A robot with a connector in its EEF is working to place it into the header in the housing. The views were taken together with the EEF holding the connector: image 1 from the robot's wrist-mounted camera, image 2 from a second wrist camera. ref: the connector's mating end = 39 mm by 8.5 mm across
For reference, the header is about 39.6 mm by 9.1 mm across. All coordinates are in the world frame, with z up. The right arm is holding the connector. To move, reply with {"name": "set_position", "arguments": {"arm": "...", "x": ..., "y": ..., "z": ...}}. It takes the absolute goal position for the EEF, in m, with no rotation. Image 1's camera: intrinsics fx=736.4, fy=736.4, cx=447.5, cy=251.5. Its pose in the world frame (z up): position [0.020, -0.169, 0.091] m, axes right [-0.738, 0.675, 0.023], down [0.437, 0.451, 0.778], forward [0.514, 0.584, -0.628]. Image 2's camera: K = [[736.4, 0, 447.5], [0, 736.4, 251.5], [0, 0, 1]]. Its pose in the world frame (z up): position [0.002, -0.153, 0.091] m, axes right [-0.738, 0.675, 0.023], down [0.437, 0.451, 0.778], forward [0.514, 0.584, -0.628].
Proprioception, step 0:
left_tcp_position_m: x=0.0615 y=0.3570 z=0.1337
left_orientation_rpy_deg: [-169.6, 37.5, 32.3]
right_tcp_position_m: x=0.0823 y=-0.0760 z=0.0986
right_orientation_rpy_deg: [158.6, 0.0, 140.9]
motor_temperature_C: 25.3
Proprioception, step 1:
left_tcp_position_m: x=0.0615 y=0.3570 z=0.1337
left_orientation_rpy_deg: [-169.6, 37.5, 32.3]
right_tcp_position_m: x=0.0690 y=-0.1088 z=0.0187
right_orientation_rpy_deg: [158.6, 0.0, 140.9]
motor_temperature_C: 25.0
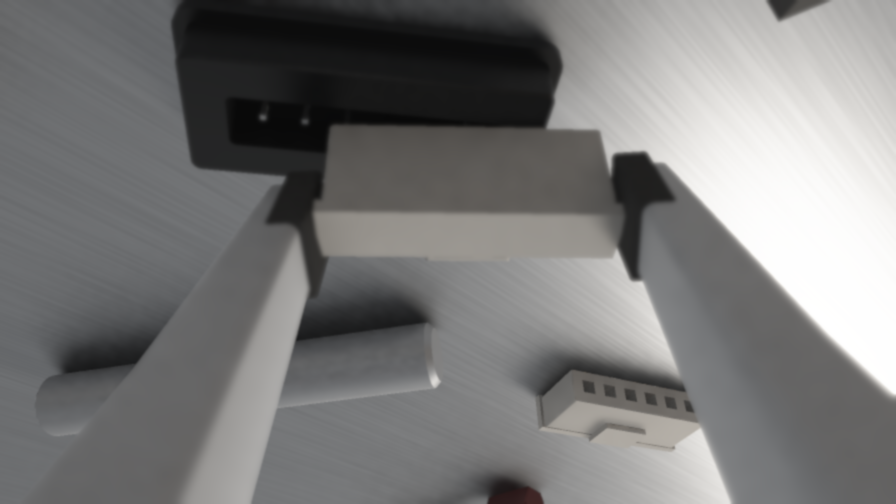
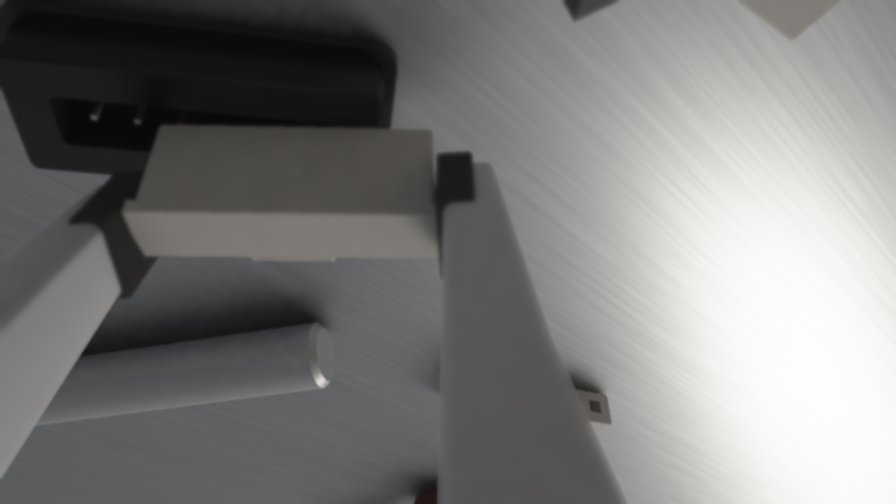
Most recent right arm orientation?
[158.6, 0.0, 140.9]
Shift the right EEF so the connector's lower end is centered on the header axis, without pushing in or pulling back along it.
{"name": "set_position", "arguments": {"arm": "right", "x": 0.0780, "y": -0.1202, "z": 0.0187}}
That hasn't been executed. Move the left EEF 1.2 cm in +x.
{"name": "set_position", "arguments": {"arm": "left", "x": 0.0735, "y": 0.3570, "z": 0.1337}}
